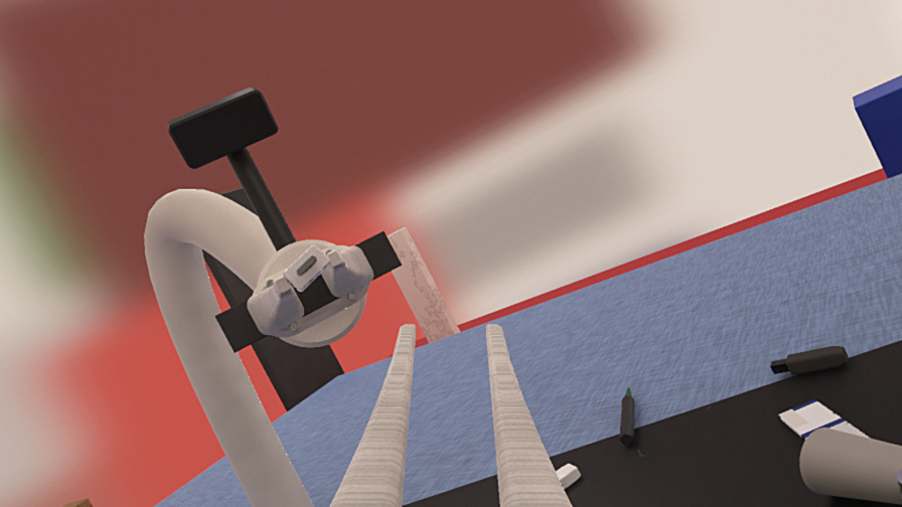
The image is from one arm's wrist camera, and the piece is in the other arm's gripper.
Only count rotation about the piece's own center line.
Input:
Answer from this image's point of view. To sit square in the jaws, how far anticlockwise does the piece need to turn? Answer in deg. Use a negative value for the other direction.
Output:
-18
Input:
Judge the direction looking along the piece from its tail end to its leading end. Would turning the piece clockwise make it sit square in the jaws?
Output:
no
